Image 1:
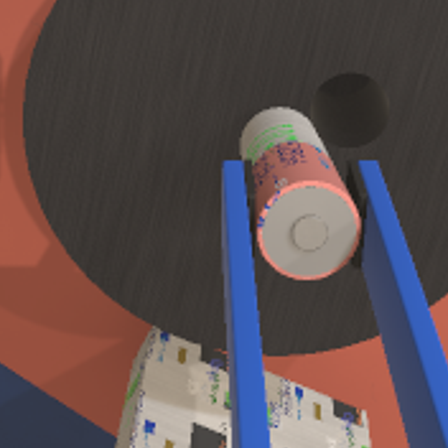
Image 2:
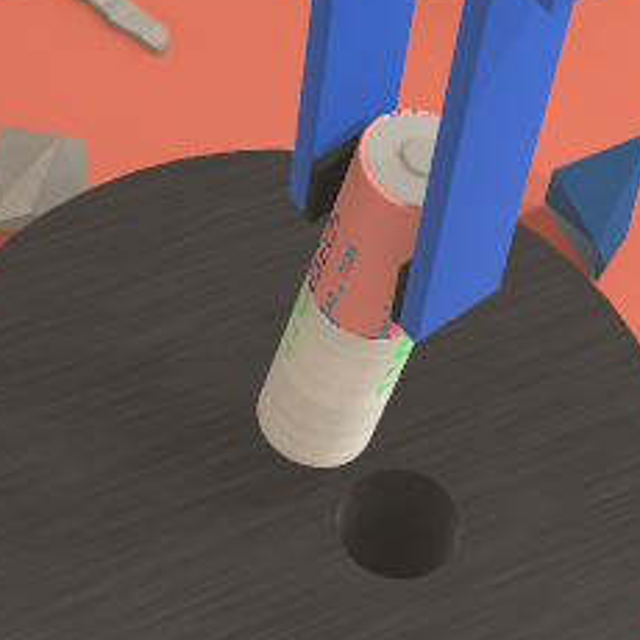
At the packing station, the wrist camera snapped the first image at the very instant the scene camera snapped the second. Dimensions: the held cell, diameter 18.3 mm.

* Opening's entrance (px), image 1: (350, 111)
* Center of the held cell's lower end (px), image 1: (279, 145)
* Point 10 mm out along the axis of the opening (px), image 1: (353, 125)
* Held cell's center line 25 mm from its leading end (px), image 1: (288, 172)
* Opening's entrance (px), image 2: (398, 523)
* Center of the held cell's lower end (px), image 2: (314, 418)
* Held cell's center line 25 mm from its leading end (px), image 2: (353, 326)
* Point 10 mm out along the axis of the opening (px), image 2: (404, 491)
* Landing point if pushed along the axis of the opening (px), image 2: (308, 459)
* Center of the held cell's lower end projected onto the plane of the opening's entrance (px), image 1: (278, 126)
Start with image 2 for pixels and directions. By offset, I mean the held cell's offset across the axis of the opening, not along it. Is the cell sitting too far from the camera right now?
Yes
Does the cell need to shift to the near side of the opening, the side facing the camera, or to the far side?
near
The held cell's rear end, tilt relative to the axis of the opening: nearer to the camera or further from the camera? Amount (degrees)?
3 deg further
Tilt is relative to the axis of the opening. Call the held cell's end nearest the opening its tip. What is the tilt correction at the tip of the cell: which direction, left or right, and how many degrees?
Right, 9°
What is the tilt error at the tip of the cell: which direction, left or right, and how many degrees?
Left, 9°
